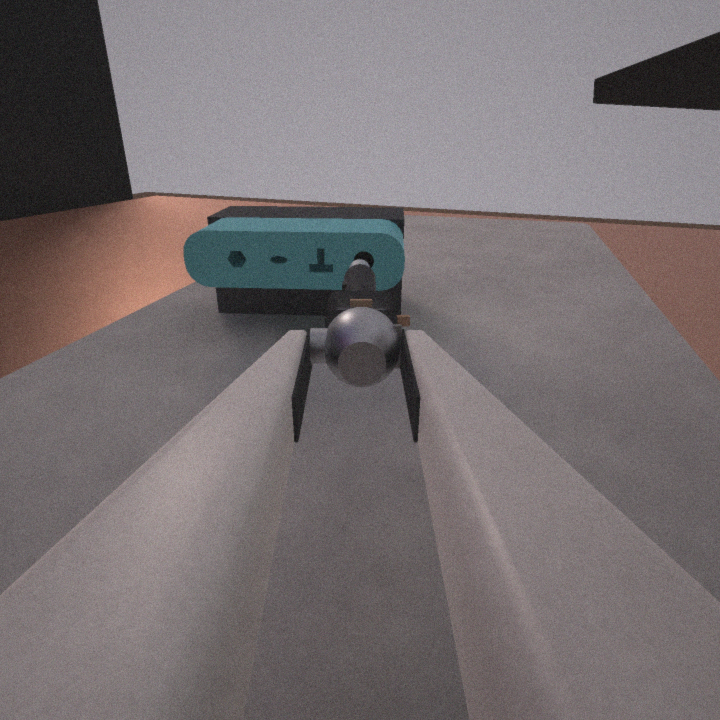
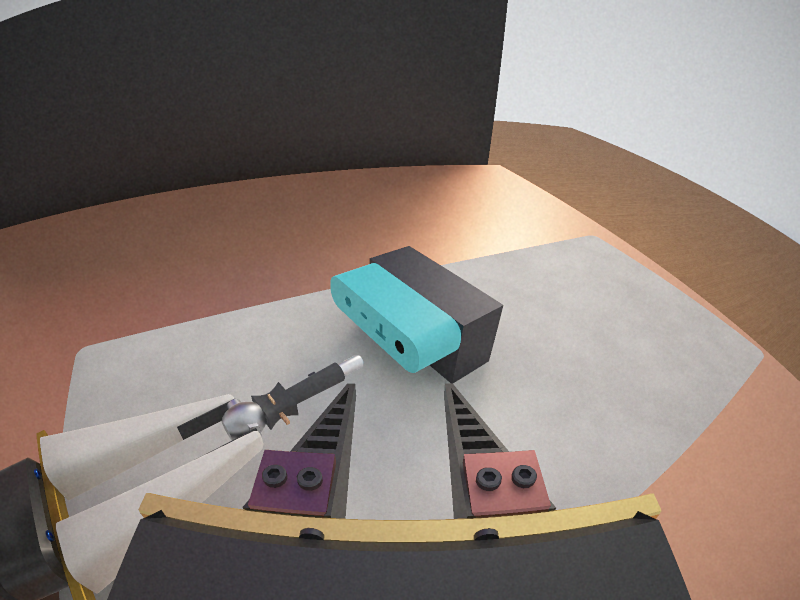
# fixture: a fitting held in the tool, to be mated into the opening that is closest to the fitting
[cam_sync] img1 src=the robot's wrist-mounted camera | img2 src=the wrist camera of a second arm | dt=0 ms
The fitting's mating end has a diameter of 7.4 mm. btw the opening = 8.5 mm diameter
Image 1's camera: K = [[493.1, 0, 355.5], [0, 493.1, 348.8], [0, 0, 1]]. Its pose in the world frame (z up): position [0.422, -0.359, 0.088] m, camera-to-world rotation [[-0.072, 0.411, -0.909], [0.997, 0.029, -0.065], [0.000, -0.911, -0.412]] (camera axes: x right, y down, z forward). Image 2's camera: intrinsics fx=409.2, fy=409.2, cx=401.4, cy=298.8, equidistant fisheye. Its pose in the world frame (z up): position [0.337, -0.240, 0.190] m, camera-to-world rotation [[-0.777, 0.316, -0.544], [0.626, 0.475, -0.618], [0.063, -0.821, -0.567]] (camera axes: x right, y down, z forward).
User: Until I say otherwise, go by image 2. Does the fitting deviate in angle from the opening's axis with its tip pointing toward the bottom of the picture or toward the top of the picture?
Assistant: Up
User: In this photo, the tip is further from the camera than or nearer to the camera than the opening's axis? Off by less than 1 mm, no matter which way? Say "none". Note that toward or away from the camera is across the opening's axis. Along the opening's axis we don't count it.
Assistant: Nearer
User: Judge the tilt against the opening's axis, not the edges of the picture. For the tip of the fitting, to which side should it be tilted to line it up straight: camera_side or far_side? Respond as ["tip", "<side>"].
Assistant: ["tip", "camera_side"]
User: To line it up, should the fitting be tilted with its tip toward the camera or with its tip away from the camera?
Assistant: Tilt it 3° with its tip toward the camera.
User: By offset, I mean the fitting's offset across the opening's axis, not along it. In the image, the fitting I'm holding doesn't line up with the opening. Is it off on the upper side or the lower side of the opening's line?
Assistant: upper
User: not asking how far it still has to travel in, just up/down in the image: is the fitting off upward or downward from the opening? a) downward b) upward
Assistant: b
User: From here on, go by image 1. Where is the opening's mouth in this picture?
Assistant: [363, 261]
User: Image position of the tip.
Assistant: [359, 268]
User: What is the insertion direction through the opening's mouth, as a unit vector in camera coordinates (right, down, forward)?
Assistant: [0.07, -0.41, 0.91]
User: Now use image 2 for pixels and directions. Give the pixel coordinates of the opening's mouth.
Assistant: [399, 347]
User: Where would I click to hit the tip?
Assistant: [359, 360]
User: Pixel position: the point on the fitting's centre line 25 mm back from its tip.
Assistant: [320, 381]
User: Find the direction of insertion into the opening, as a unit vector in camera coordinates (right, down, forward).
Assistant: [0.78, -0.32, 0.54]
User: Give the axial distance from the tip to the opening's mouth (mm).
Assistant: 27.3
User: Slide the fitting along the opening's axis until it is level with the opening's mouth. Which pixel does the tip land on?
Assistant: [400, 341]
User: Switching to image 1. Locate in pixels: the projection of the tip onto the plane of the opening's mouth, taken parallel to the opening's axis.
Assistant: [363, 251]
